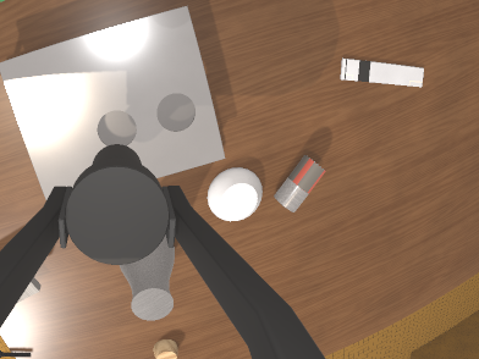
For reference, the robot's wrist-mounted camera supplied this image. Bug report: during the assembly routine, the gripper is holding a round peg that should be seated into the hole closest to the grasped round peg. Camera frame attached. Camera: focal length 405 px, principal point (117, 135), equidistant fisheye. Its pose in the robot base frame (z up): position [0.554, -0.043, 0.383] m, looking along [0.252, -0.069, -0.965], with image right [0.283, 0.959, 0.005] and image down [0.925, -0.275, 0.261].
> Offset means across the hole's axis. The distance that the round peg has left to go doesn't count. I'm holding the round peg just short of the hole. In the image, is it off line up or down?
down

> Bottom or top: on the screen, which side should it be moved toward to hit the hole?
top

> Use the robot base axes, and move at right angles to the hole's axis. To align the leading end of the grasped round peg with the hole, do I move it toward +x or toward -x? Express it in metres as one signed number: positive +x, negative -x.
-0.006

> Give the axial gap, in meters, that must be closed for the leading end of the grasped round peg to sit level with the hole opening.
Can't tell exactly when looking along the axis: probably 0.063 to 0.096 m. A look from the side would help.
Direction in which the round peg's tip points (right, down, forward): [0.00, -0.11, 0.99]
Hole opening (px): (116, 129)

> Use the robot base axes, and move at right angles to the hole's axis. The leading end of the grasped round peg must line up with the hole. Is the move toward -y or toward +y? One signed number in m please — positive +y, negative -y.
0.002

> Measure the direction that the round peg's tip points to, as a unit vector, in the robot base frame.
[0.15, -0.04, -0.99]
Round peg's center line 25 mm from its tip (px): (116, 176)
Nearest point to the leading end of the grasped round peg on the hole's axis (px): (117, 159)

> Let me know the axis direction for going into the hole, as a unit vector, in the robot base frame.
[0.00, 0.00, -1.00]
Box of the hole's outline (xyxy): [97, 110, 136, 148]

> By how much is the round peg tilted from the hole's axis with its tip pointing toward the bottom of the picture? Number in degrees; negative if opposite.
9

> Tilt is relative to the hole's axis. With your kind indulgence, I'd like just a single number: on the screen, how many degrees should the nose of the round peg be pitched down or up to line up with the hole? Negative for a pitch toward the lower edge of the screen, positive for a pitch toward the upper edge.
+9°
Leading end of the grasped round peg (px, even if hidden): (116, 168)
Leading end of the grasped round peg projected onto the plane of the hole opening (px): (116, 137)
